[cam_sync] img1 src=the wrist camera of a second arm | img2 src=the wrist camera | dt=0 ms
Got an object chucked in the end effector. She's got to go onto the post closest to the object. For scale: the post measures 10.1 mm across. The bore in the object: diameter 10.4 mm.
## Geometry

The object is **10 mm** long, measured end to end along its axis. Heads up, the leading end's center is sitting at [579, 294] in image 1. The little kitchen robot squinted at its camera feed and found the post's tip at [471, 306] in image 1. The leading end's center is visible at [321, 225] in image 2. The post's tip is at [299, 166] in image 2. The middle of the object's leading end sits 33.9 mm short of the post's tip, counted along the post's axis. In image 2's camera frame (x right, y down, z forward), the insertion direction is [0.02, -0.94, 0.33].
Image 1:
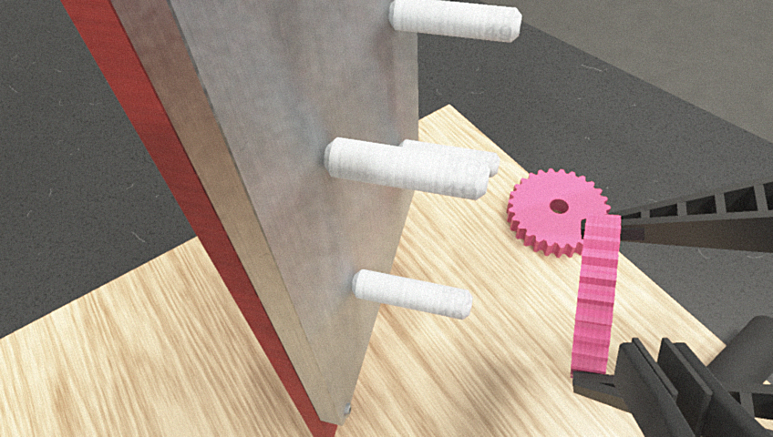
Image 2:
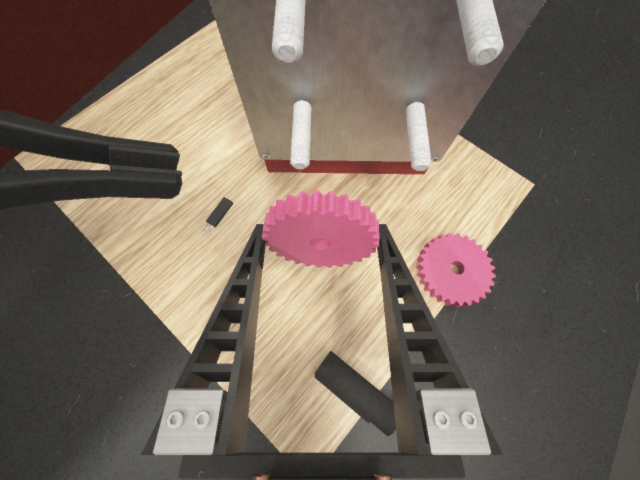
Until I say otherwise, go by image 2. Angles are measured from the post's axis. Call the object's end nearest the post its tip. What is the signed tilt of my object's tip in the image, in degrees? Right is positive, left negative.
3°
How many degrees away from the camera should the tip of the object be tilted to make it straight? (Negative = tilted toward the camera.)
-10°
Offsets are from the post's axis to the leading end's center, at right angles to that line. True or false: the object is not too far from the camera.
True
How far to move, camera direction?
1.5 mm away from the camera.
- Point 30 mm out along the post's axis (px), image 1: [563, 325]
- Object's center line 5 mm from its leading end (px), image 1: [595, 296]
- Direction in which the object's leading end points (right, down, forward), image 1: [-0.93, -0.10, 0.35]
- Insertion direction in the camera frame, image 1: [-0.97, -0.17, 0.20]
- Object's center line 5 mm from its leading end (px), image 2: [321, 234]
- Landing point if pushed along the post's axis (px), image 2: [322, 165]
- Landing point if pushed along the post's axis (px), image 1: [477, 274]
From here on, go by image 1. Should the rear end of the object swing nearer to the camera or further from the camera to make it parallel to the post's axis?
Further
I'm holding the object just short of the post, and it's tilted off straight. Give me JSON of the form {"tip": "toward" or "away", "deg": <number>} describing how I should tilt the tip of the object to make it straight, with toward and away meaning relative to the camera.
{"tip": "toward", "deg": 10}
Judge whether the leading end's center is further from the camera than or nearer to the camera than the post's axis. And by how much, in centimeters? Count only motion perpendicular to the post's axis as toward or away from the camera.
0.50 cm further
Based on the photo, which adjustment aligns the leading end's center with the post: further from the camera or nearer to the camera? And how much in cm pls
0.50 cm nearer
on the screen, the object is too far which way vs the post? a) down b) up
b
